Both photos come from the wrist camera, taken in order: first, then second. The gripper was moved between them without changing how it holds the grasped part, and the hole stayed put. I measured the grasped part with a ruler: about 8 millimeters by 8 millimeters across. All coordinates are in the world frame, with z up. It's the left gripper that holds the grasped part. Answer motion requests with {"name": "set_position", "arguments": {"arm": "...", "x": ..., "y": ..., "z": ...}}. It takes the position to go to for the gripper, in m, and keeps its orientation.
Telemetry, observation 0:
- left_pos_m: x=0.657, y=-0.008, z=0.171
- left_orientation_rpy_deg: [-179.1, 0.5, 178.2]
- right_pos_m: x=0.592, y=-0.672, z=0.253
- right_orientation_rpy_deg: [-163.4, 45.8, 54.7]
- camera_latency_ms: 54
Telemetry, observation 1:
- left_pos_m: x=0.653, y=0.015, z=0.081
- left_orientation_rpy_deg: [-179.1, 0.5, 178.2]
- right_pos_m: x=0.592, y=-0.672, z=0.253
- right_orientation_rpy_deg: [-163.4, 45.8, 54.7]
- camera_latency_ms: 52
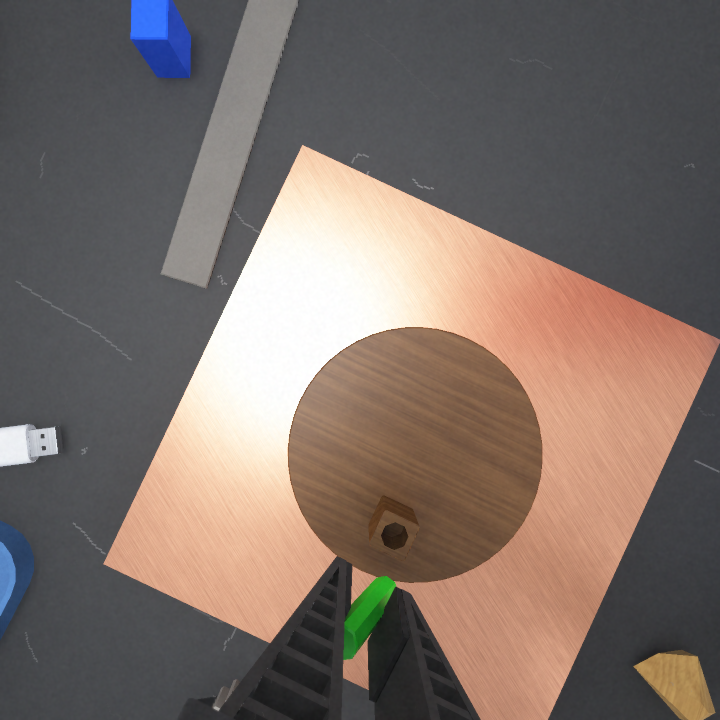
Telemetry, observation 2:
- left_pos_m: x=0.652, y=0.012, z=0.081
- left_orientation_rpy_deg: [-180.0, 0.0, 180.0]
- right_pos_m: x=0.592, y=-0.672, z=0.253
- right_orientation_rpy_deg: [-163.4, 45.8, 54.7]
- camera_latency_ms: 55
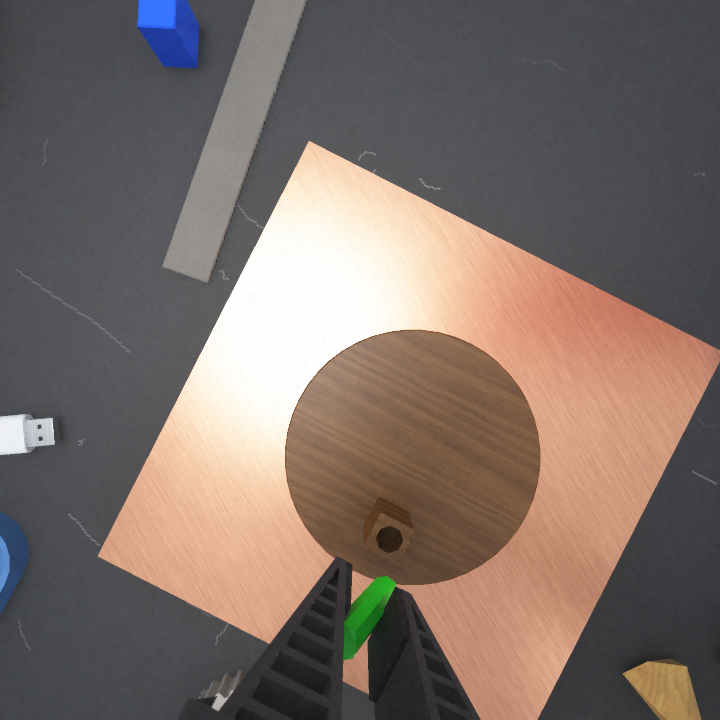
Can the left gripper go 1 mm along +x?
{"name": "set_position", "arguments": {"arm": "left", "x": 0.653, "y": 0.012, "z": 0.081}}
